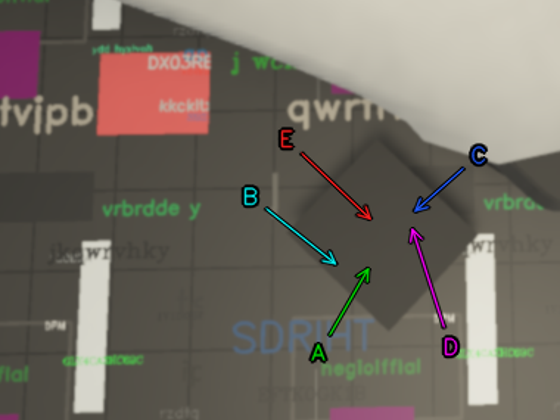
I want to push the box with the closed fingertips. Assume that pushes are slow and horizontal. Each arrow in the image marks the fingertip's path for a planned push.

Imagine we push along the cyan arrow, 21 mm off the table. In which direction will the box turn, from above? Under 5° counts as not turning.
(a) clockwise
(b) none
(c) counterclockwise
c
